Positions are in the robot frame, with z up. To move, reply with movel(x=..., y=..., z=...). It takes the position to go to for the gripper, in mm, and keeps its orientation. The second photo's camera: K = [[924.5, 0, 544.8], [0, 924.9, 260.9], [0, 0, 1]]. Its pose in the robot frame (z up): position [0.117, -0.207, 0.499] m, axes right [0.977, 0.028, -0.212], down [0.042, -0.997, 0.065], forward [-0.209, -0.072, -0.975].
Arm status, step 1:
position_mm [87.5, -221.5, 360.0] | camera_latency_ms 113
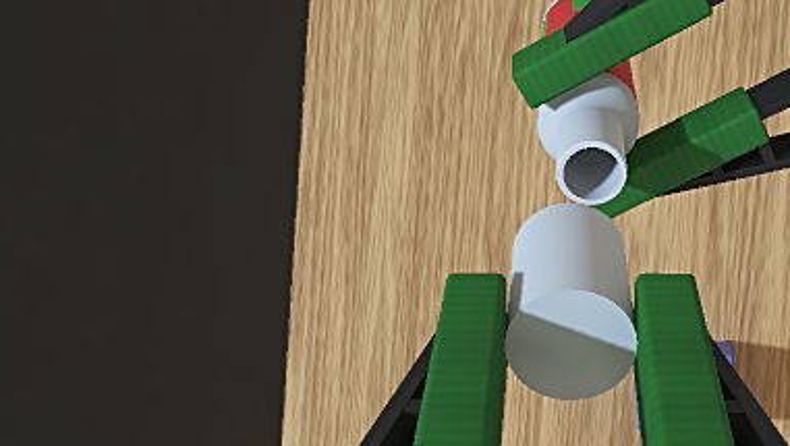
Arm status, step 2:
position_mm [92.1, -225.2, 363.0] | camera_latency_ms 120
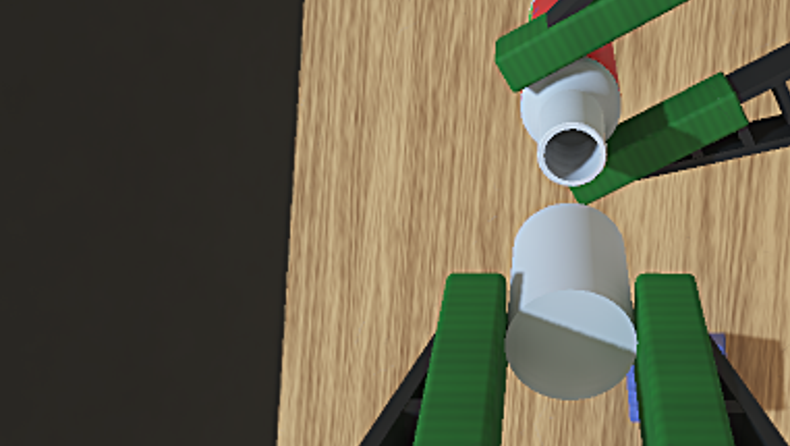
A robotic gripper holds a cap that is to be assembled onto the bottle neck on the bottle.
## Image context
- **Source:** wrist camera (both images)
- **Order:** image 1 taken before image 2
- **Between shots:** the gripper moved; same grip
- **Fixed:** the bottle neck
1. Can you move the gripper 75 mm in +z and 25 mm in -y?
movel(x=92.1, y=-250.2, z=438.0)
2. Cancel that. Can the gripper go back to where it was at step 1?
movel(x=87.5, y=-221.5, z=360.0)
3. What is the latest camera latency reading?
120 ms
